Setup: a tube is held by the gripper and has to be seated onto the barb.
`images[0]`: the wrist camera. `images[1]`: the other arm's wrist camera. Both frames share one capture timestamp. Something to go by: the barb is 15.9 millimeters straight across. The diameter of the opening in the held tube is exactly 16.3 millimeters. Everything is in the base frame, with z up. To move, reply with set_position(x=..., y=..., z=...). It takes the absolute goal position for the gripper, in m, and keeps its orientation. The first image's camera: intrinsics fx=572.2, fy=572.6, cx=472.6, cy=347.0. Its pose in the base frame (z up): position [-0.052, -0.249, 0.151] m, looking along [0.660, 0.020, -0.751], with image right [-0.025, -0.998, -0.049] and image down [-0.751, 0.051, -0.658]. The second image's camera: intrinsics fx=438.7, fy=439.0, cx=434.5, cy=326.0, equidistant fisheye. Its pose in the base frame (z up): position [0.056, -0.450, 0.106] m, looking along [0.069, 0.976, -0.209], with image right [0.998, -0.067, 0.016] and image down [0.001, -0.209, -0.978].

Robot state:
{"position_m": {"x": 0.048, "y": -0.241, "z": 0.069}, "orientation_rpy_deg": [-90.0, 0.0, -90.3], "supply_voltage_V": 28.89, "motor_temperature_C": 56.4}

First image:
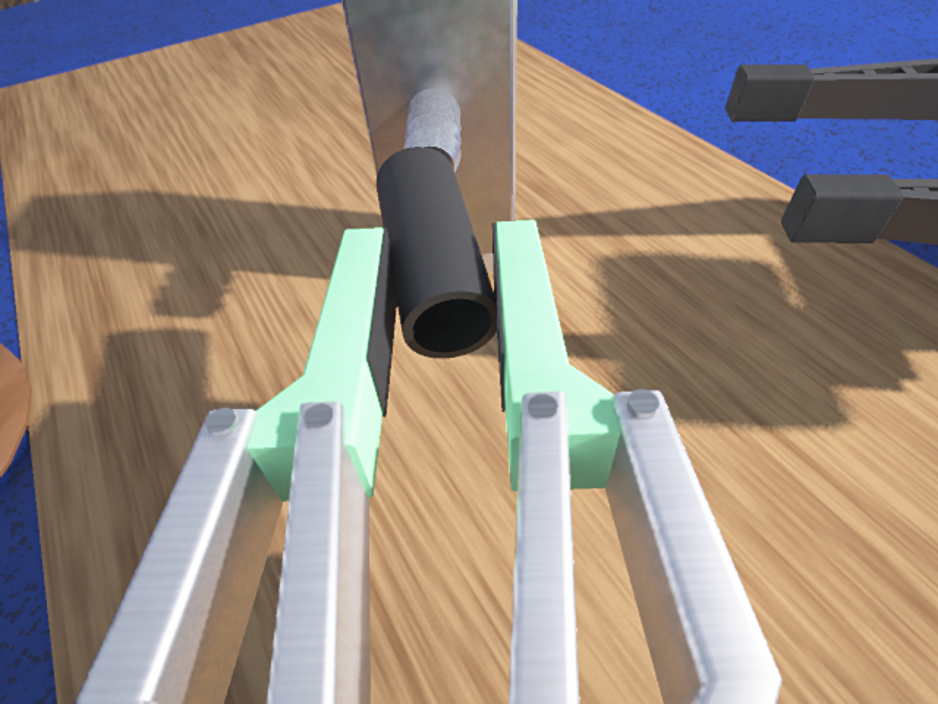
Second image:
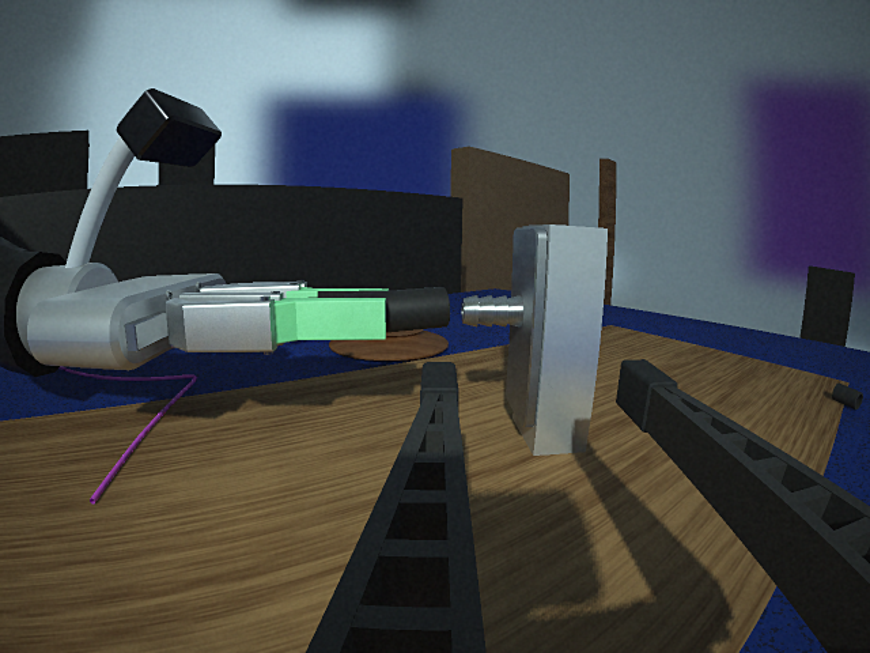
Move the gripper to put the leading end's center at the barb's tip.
set_position(x=0.057, y=-0.245, z=0.068)
